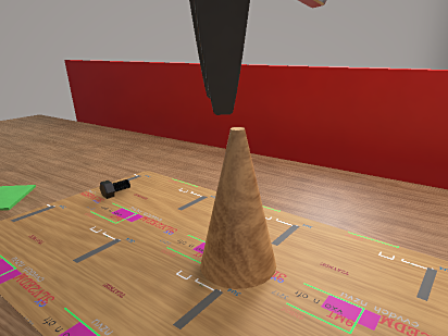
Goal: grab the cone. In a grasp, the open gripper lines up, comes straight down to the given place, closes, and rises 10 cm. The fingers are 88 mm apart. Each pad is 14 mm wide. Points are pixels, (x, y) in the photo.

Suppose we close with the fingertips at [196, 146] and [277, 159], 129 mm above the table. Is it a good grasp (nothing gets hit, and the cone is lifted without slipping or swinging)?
Yes
